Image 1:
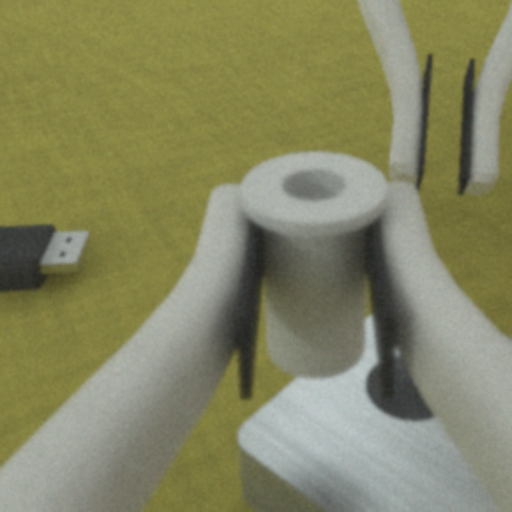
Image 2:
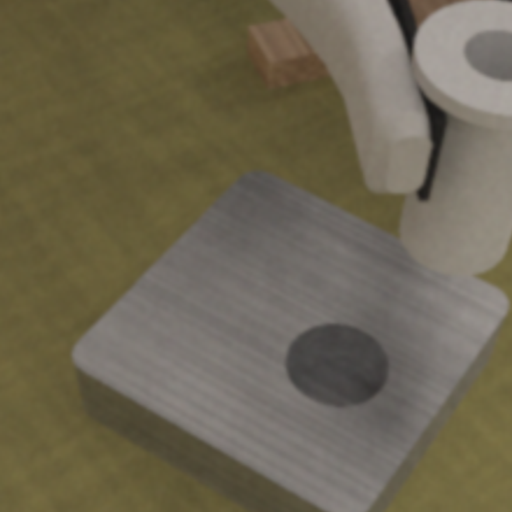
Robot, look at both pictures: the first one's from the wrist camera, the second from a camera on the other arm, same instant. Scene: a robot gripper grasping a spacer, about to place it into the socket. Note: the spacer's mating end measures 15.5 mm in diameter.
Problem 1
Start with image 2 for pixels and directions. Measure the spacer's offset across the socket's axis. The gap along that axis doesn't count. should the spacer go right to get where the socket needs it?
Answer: no
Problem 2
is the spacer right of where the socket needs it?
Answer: yes
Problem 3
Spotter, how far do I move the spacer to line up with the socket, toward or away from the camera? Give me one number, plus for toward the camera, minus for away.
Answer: +13.6 mm
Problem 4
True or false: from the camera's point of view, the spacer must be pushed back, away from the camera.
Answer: False
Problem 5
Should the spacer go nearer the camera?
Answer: Yes
